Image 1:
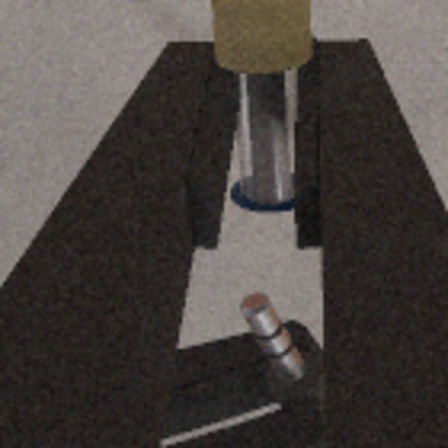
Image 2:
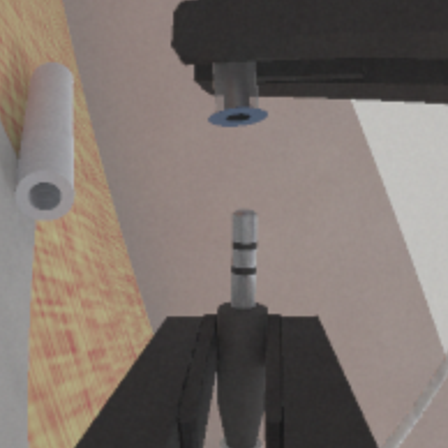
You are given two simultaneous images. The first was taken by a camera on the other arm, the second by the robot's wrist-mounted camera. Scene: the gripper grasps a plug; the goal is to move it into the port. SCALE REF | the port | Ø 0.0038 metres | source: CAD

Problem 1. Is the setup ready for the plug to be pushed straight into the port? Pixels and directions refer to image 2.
Not yet. Tilt the plug's back end 7° to the right and 17° toward the viewer, pivoting on its tip. Shift the plug 3.0 mm away from the viewer. Then push it straight in.
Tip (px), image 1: (252, 301)
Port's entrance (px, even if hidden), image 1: (272, 191)
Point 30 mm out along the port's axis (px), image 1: (288, 398)
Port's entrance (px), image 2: (238, 117)
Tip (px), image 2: (245, 210)
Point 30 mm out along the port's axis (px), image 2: (258, 324)
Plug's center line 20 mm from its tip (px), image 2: (242, 347)
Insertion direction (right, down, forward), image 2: [-0.11, -0.98, 0.15]
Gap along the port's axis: 14.3 mm
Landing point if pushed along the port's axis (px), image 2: (236, 111)
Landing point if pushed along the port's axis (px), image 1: (243, 193)

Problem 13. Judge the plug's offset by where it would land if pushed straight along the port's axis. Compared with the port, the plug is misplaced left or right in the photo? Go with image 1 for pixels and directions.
Left
